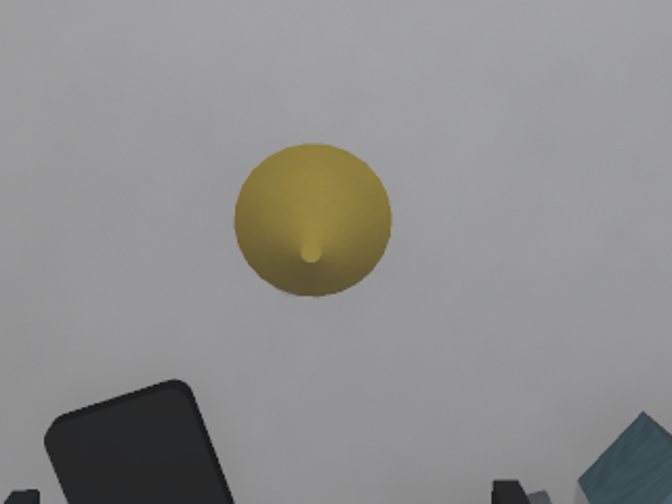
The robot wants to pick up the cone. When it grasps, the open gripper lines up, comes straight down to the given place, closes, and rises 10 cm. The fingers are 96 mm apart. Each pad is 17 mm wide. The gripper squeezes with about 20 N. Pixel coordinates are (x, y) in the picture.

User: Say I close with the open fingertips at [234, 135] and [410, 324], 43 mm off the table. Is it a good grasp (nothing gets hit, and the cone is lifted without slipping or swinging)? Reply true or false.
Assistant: false
